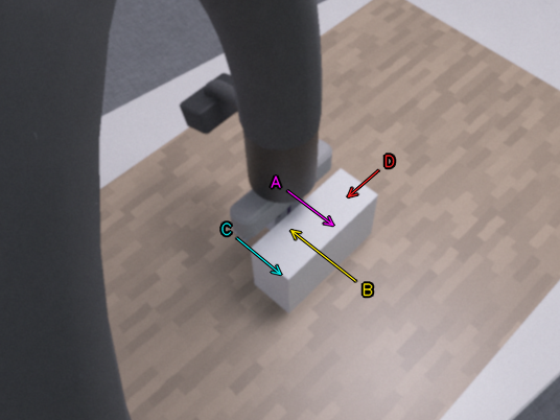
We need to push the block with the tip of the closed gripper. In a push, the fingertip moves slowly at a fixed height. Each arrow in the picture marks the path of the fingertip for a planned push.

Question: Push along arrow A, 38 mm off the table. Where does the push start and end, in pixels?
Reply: From (287, 191) to (333, 225)

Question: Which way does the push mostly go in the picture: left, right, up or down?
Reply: right

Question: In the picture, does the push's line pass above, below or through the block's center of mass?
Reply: Above it

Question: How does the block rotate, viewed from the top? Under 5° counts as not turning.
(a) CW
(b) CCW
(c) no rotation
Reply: a
